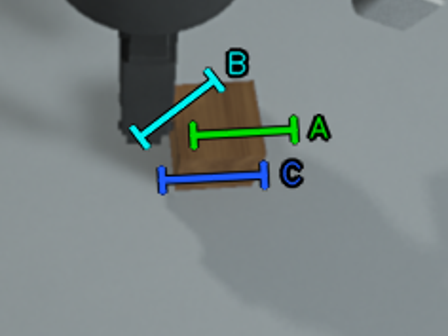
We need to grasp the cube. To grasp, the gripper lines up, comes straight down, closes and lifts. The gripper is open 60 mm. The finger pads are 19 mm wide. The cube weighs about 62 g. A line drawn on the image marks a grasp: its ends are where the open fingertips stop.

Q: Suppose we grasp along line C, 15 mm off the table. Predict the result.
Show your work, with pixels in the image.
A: Open fingertips: [162, 180] and [264, 175]
Way in: clear.
The fingers overlap it by 32 mm from their tips.
Width at the pads: 46 mm
Once gripped, the pads press on it head-on.
Weight: about 62 g
Center of mass: [213, 137], 21 mm horizontally from the middle of where it's gripped
The pads can hold that.
Answer: It's held firmly, and lifts cleanly.
